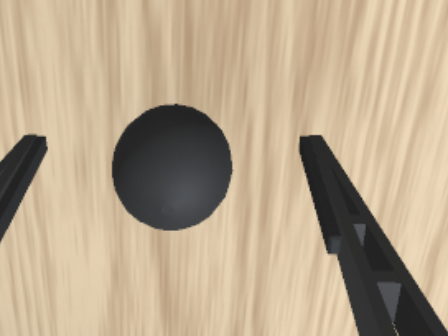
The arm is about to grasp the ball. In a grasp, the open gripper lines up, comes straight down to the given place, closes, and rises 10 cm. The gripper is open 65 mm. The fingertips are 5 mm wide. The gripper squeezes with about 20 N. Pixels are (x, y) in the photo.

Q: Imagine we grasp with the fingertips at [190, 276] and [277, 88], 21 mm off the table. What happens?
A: A finger catches its edge, and pushes it aside.
